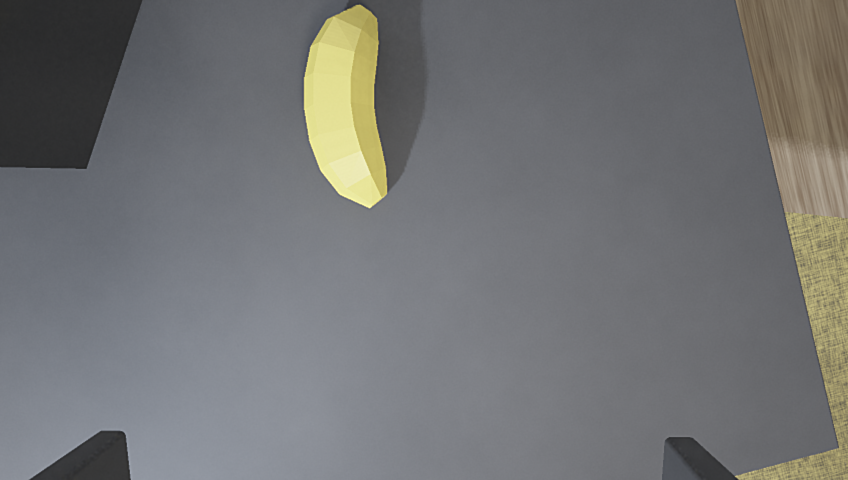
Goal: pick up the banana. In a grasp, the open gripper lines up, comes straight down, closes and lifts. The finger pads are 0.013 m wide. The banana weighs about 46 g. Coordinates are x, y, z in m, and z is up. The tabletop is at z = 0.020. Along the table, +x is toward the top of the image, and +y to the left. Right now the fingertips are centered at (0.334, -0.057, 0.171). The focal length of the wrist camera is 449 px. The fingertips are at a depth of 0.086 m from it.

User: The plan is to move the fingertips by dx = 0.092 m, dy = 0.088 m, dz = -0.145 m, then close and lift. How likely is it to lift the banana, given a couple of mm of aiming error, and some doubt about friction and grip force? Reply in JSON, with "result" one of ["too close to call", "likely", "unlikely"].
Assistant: {"result": "unlikely"}
